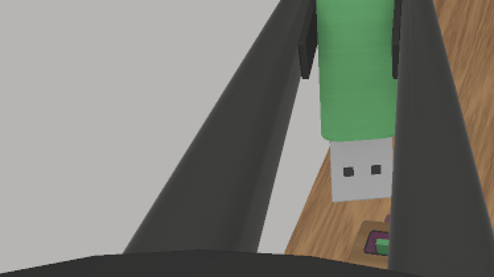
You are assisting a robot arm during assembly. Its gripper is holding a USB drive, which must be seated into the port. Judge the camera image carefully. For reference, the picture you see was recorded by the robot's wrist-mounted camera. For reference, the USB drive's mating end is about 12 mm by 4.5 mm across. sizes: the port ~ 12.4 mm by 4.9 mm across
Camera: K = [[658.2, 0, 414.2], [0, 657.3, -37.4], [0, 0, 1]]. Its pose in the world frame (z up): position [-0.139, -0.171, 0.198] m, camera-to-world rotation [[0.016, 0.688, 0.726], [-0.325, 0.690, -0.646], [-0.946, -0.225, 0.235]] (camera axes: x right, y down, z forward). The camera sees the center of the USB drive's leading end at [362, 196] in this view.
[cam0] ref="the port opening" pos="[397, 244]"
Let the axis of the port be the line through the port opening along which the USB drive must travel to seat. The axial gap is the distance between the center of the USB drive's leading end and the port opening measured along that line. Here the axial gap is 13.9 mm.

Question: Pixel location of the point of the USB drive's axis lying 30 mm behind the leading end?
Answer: [357, 43]

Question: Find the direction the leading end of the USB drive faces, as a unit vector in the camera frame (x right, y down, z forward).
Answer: [0.04, 1.00, 0.00]

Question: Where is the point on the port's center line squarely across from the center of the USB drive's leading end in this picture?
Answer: [386, 196]

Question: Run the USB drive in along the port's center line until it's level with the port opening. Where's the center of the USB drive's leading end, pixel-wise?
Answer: [374, 244]

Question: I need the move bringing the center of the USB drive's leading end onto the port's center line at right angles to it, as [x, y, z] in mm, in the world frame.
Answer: [-0.7, -1.1, -4.6]

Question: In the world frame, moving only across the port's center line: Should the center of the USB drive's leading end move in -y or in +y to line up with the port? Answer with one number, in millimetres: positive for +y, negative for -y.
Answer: -1.1

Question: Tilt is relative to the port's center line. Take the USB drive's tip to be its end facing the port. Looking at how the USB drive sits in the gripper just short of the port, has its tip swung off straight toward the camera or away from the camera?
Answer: Its tip has swung 26.5° toward the camera.

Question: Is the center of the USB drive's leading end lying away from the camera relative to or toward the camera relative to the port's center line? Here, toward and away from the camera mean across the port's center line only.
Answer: Away

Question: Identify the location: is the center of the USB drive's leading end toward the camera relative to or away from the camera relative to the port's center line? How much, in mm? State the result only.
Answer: Away, 1.7 mm

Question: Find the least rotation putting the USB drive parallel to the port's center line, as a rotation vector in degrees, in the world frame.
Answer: [-4, -6, -27]

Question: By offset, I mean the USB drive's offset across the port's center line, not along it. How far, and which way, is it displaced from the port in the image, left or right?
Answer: 4.5 mm left

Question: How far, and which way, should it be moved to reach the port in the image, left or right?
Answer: 4.5 mm right

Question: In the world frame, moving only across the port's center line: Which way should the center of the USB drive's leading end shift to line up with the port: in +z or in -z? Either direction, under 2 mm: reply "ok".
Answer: -z

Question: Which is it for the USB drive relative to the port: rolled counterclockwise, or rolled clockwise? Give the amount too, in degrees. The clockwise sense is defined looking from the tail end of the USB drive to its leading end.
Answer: Counterclockwise, 23.6°

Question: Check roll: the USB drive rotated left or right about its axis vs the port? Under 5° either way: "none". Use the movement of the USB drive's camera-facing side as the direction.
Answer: Right

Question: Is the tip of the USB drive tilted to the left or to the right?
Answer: The tip is tilted to the left.
